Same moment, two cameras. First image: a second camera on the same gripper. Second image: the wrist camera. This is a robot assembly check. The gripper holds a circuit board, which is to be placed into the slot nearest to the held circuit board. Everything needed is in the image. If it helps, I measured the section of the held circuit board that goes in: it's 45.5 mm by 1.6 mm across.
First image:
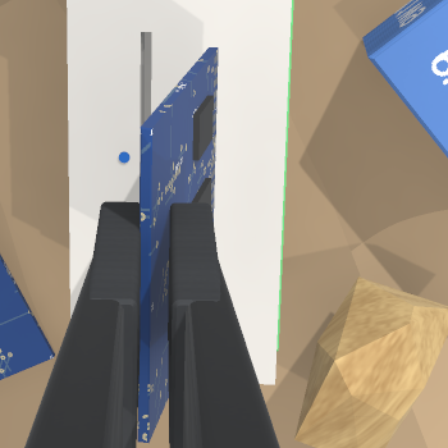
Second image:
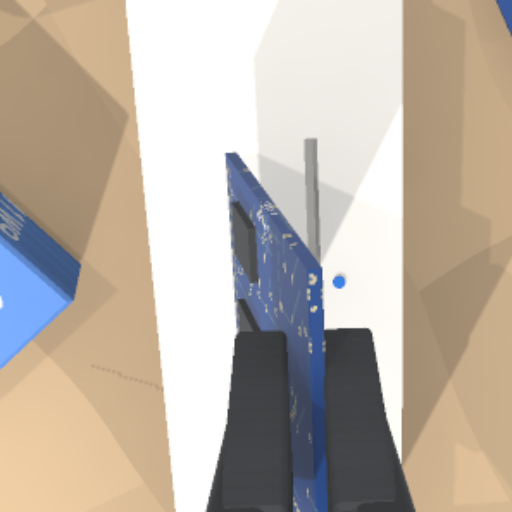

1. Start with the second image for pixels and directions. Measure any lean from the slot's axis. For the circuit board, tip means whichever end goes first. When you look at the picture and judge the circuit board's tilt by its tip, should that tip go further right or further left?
The tip should go further right.
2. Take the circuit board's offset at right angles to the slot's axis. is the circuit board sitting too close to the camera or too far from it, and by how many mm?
too close to the camera, 3 mm
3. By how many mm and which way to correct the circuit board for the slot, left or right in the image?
12 mm right
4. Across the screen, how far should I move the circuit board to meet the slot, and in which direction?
12 mm to the right
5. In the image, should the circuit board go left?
No
